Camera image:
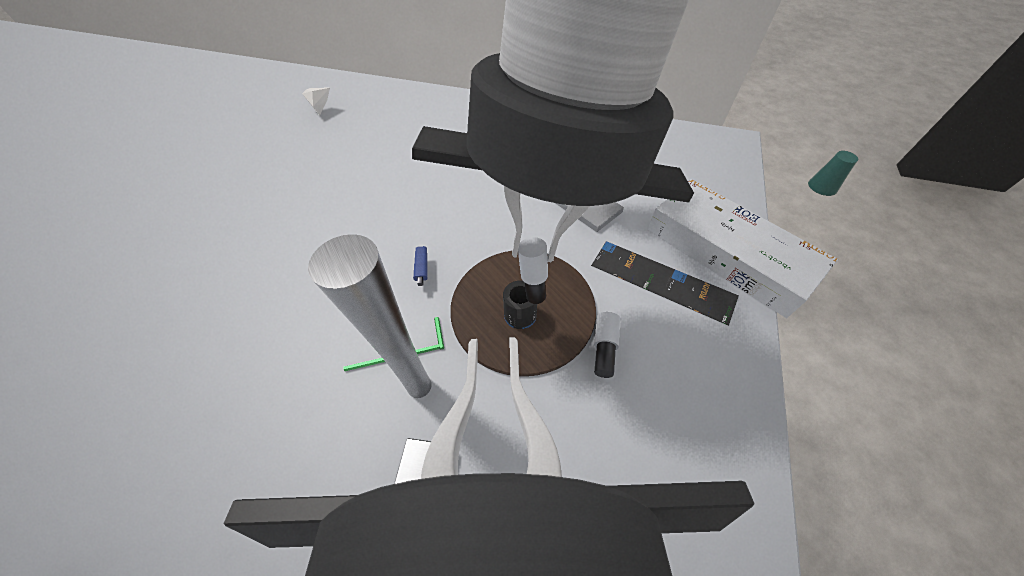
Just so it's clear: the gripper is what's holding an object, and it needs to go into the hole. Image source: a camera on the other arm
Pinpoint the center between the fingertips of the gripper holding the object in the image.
(532, 257)
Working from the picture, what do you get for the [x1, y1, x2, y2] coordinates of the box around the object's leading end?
[526, 289, 545, 304]
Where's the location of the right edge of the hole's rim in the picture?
(531, 294)
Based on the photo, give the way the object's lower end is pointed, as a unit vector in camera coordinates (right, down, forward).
[0.10, 0.66, 0.75]
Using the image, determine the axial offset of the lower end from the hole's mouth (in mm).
12.1
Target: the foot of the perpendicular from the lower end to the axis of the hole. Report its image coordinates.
(520, 284)
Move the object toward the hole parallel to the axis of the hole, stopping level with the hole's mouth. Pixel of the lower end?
(535, 306)
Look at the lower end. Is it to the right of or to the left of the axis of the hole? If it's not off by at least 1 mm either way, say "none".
Right
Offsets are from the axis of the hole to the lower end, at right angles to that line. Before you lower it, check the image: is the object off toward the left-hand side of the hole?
No
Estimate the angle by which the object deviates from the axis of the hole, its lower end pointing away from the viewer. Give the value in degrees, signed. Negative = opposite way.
-7
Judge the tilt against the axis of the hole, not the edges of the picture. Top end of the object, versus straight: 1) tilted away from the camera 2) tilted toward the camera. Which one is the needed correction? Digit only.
2
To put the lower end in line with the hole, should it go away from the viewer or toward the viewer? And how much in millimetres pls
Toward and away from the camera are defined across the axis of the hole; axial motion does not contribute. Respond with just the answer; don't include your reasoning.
9.4 mm away
